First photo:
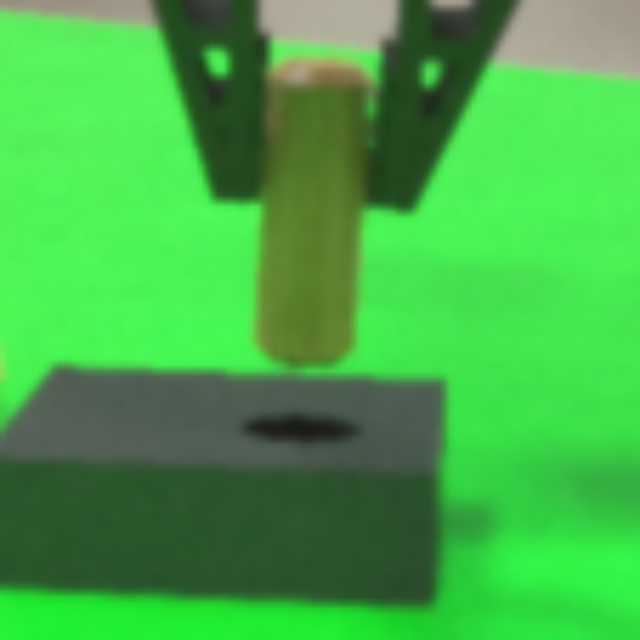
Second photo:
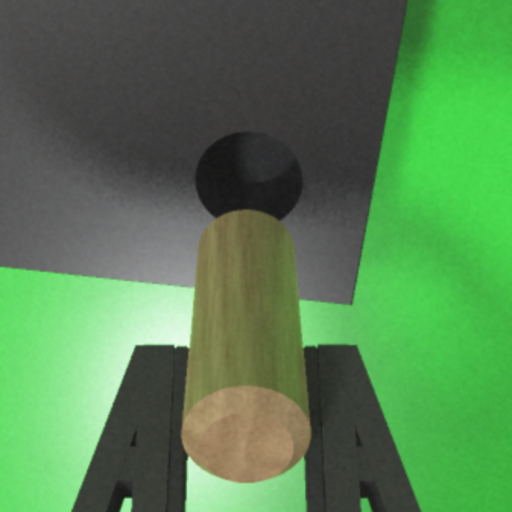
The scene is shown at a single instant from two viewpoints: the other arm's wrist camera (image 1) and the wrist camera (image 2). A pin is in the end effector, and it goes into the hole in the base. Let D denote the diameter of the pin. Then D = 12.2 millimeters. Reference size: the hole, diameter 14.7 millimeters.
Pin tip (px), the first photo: (302, 359)
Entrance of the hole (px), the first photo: (300, 428)
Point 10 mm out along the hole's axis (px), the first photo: (302, 346)
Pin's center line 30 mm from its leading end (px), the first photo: (318, 106)
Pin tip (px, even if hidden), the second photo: (246, 244)
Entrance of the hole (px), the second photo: (248, 181)
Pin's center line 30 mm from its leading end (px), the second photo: (246, 409)
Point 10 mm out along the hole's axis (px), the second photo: (246, 215)
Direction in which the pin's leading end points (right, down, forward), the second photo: [0.00, -0.47, 0.88]
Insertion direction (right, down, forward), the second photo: [0.04, -0.42, 0.91]
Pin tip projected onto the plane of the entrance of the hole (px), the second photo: (248, 210)
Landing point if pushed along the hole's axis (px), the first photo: (301, 437)
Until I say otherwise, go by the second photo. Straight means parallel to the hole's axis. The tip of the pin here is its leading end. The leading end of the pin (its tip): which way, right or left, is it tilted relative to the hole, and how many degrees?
Left, 2°
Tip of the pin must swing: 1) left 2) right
2
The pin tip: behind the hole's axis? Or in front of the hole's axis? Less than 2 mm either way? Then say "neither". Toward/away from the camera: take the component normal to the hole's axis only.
Behind
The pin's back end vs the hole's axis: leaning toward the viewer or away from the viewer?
Away
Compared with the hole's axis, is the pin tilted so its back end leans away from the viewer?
Yes
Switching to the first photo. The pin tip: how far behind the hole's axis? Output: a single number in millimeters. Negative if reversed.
-4.4
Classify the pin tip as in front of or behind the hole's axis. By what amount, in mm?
In front, 4.4 mm
